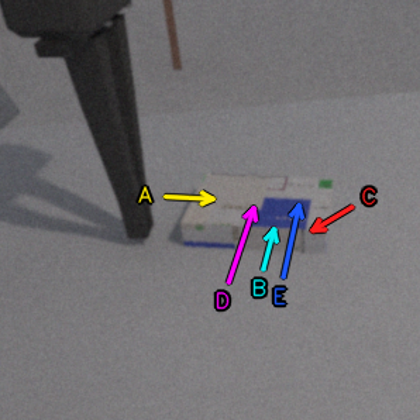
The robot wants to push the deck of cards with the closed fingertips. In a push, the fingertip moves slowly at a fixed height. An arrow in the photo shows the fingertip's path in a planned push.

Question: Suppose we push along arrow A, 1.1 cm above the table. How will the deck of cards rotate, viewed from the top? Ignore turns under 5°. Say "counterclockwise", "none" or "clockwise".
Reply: none
